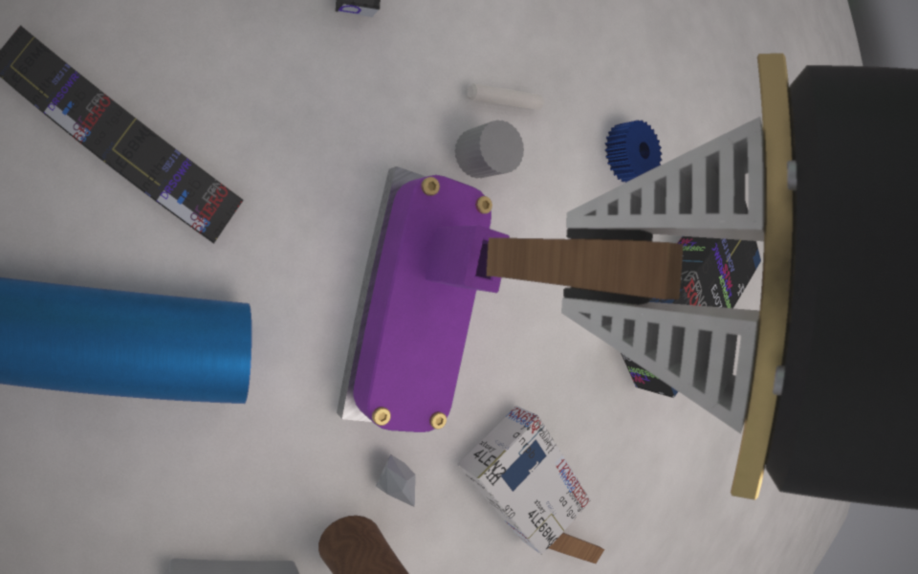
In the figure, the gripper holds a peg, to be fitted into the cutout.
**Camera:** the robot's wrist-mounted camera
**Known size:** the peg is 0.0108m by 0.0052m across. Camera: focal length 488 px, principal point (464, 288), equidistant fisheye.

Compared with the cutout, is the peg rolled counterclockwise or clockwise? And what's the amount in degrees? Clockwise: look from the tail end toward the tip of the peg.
counterclockwise, 10.9°
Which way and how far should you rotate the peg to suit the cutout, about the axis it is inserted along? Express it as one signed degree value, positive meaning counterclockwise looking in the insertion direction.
-10.9°
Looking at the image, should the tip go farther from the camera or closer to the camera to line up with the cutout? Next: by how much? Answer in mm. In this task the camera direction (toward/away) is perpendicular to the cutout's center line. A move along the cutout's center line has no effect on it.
farther, 3.0 mm
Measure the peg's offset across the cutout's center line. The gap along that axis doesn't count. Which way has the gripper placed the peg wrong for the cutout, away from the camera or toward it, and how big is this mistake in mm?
Toward the camera, 3.0 mm.
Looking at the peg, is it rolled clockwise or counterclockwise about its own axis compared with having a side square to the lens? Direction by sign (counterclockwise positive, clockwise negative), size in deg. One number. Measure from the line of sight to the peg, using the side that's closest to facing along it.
0.8
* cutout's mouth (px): (487, 259)
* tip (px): (494, 257)
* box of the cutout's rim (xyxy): [476, 239, 498, 279]
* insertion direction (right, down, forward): [-0.52, -0.08, 0.85]
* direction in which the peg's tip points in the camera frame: [-0.52, -0.09, 0.85]
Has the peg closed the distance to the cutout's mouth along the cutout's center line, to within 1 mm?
no
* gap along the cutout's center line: 7.7 mm
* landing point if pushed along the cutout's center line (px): (479, 256)
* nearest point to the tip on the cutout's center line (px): (502, 260)
